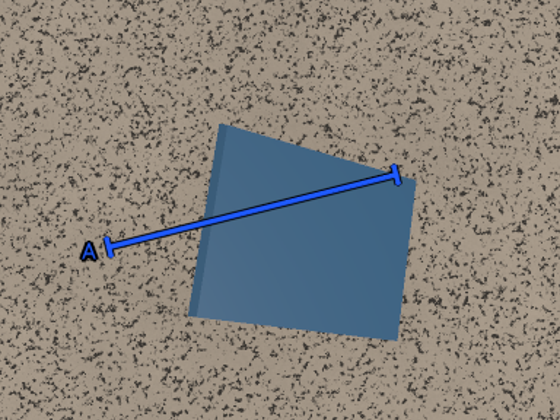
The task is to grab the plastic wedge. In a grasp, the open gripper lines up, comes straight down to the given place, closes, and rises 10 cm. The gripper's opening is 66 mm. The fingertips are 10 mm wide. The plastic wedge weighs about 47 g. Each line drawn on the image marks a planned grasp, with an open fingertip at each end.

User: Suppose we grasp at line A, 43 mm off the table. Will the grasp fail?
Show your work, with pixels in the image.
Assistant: Open fingertips: (108, 247) and (396, 174)
Way in: clear.
Between the pads: nothing. They close 4 mm short of it.
Answer: Yes
